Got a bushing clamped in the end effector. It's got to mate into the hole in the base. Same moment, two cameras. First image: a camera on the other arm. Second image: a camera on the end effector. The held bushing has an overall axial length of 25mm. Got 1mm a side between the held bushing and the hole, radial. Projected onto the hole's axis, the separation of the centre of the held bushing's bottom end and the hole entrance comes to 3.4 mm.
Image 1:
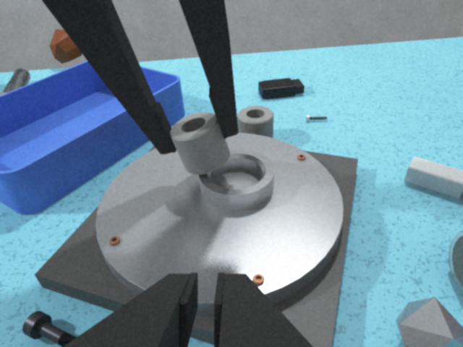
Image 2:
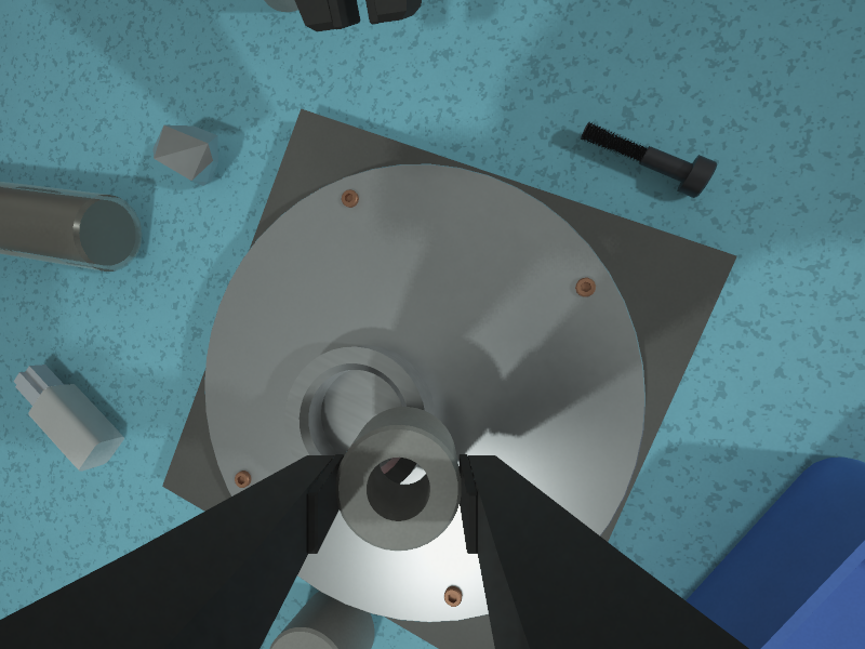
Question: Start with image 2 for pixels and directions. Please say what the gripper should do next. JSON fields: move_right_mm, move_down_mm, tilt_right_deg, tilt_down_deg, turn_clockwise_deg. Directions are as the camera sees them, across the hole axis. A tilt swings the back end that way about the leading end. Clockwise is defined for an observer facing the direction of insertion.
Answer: {"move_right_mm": -16.9, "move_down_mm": -8.5, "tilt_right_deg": -13, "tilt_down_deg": -1, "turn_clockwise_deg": 0}
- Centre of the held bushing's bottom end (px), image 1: [207, 159]
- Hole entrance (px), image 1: [236, 170]
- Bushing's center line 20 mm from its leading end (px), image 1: [196, 131]
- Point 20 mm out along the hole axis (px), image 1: [234, 141]
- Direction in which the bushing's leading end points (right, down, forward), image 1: [0.28, 0.76, 0.59]
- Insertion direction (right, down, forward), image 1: [0.05, 0.79, 0.61]
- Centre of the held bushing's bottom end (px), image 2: [404, 458]
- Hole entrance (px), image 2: [352, 422]
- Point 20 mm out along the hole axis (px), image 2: [321, 437]
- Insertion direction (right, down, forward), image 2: [0.23, 0.01, 0.97]
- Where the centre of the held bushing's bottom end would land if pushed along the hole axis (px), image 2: [408, 455]
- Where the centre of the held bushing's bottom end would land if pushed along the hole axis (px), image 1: [207, 163]
